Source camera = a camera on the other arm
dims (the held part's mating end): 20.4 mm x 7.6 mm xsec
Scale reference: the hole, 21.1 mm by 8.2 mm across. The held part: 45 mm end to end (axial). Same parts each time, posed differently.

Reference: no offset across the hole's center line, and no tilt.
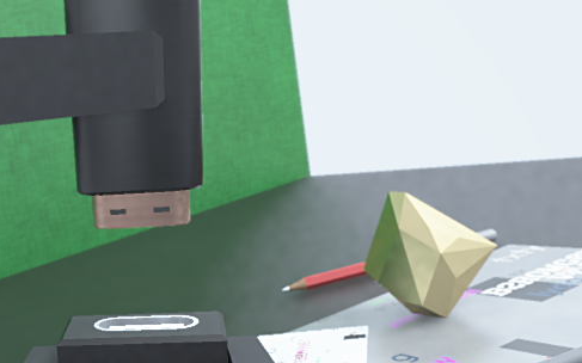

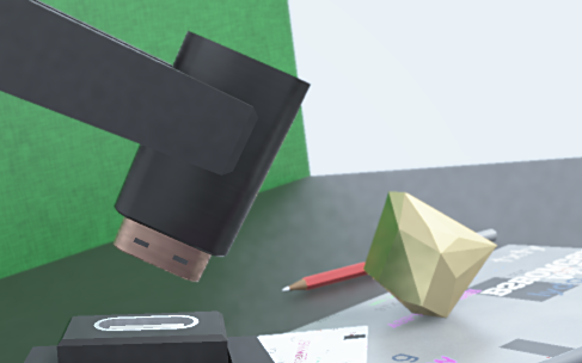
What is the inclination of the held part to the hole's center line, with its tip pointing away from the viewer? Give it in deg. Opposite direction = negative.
4
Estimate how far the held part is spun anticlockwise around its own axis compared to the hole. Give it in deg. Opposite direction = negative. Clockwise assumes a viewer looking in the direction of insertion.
-3
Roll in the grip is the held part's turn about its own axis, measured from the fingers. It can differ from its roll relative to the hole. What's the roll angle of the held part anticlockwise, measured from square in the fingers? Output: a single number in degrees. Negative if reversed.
0
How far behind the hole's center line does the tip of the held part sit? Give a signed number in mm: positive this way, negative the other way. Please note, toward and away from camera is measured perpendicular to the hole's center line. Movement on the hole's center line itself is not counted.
1.6
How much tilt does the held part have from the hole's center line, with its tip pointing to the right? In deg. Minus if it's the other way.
-26
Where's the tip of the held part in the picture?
(155, 261)
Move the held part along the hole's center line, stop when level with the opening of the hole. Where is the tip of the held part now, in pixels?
(158, 320)

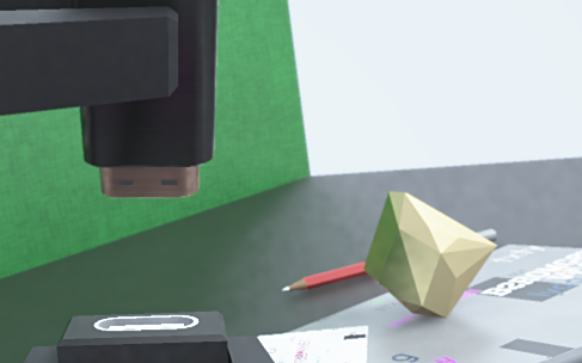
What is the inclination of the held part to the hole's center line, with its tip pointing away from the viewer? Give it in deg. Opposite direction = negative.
18
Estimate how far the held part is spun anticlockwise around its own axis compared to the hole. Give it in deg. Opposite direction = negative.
-4
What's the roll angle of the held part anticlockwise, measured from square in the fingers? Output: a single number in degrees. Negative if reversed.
-4
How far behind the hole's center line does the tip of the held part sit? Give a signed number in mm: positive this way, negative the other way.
-0.1
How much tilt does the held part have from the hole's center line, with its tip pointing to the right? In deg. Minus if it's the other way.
-1
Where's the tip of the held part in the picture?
(149, 189)
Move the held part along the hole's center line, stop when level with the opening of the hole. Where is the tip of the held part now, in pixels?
(154, 322)

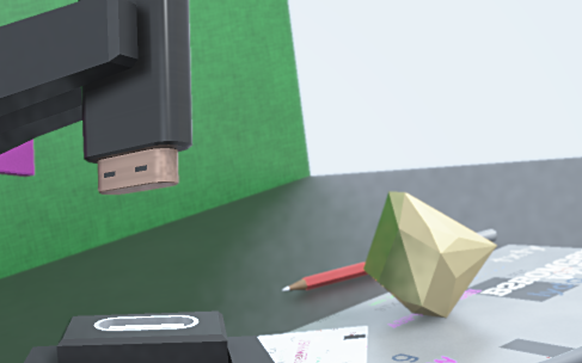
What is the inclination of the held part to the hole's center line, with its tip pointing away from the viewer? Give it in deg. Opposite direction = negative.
-14
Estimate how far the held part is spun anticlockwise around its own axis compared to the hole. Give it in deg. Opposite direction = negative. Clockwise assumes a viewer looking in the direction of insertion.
-38
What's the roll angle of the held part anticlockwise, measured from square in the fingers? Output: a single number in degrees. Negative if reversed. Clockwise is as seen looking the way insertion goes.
0
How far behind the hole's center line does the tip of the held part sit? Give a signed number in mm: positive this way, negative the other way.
5.6
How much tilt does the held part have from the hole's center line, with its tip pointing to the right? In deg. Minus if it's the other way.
-1
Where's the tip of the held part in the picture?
(137, 189)
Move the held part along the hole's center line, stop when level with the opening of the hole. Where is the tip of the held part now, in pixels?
(143, 316)

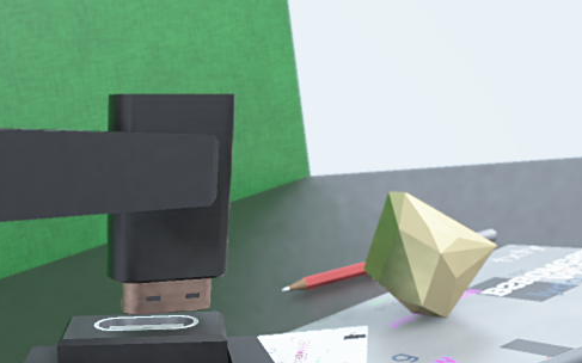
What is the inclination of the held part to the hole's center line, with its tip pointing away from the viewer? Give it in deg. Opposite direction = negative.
-2
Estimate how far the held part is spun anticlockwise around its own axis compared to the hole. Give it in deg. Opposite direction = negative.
24
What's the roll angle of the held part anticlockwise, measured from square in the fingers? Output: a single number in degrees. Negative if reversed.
6
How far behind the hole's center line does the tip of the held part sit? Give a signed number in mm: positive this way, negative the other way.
-0.1
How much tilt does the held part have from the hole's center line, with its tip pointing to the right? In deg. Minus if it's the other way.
-4
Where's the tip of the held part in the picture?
(165, 308)
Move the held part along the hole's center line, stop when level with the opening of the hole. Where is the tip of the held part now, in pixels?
(166, 322)

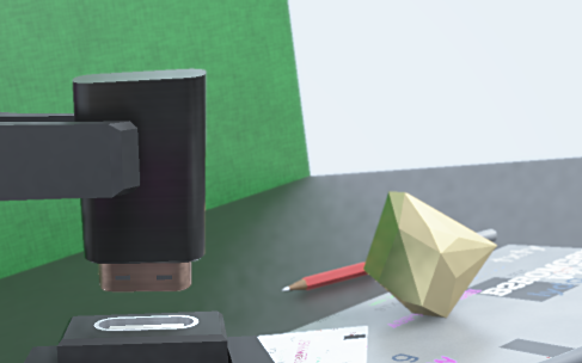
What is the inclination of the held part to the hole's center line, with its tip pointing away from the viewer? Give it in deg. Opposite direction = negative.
10
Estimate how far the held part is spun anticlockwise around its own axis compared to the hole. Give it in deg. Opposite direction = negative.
-1
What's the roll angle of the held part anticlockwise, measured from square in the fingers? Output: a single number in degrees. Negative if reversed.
30
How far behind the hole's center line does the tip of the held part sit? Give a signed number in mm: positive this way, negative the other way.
4.3
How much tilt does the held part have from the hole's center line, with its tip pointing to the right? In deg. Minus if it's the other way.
-1
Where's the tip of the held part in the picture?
(144, 285)
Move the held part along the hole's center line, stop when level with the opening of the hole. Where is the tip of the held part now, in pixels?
(146, 317)

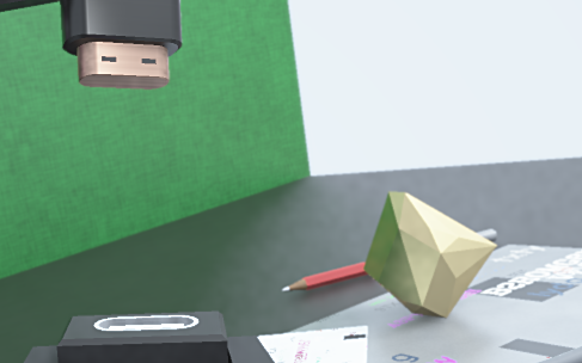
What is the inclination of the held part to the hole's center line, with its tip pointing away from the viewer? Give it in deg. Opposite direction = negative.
-18
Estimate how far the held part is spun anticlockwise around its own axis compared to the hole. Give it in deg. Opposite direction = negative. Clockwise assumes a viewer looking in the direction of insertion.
23
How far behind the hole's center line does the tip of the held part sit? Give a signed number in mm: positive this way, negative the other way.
13.9
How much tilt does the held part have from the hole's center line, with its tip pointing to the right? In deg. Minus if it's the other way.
0
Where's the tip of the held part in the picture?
(124, 82)
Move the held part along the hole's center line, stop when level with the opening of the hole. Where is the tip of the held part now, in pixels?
(135, 306)

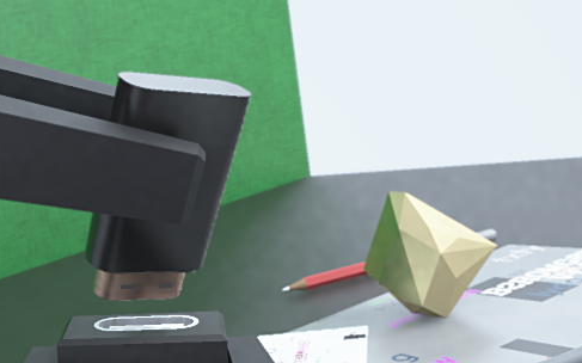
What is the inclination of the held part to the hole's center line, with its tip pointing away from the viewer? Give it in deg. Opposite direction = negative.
14
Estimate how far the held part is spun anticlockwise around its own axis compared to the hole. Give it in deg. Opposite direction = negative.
28
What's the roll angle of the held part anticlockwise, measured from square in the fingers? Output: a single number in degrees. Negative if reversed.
28
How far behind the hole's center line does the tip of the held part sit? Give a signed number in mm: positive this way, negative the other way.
0.1
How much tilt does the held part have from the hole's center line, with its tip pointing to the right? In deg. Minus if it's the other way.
-14
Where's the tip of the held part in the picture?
(136, 291)
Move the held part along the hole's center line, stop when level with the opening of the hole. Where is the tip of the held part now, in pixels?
(138, 323)
